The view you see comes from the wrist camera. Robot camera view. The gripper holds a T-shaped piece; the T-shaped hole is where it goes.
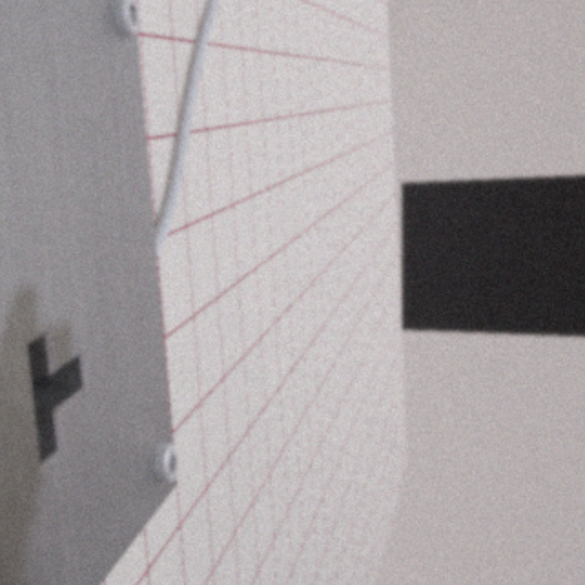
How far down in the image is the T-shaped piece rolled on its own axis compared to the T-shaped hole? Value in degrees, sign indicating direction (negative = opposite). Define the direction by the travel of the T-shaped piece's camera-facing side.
-10
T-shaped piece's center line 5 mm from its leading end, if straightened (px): (484, 254)

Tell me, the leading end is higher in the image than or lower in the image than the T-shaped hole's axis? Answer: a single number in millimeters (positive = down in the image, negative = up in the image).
-11.4

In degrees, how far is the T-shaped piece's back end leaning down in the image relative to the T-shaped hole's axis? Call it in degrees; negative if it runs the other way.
1
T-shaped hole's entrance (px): (62, 388)
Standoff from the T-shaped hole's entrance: 28.2 mm

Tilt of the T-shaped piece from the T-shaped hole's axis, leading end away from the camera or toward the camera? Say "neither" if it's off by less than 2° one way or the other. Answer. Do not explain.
neither
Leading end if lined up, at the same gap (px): (409, 407)
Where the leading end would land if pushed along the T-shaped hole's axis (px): (69, 265)
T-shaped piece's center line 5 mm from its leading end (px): (484, 256)
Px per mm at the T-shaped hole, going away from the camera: 4.7
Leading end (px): (407, 256)

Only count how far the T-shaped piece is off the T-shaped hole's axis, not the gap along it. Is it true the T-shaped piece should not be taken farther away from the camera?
Yes

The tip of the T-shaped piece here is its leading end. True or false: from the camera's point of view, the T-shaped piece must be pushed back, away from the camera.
False
